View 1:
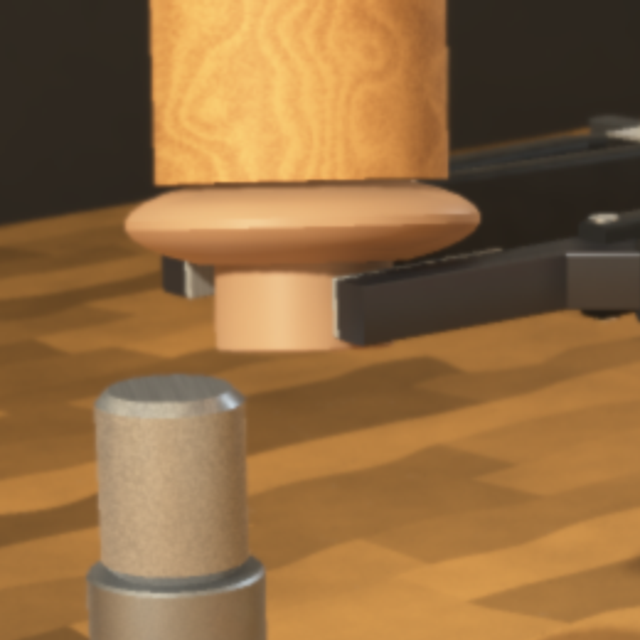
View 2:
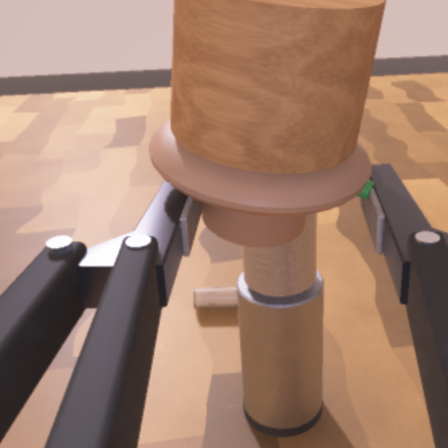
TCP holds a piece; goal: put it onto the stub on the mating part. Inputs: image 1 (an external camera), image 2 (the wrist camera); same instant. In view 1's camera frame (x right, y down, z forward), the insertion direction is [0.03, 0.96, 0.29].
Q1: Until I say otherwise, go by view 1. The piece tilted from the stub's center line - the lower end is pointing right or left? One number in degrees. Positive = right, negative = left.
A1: 0
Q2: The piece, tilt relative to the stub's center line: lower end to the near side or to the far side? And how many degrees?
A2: 10 deg to the near side
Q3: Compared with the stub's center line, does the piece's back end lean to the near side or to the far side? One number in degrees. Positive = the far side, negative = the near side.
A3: +10
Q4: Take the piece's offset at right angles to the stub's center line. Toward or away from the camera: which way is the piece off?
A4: Away from the camera
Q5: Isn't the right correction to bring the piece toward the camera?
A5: Yes
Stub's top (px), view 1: [169, 388]
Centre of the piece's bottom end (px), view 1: [305, 347]
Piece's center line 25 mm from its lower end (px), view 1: [301, 189]
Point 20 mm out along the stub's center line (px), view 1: [164, 263]
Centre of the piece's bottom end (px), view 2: [253, 217]
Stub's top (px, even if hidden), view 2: [278, 199]
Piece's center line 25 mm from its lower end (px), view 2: [263, 133]
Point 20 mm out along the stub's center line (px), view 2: [276, 137]
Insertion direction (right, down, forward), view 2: [0.02, 0.91, 0.41]
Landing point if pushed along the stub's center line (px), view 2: [254, 232]
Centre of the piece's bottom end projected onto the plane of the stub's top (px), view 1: [305, 376]
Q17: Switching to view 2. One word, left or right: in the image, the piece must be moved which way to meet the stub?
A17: right
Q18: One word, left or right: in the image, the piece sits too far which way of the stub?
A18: left
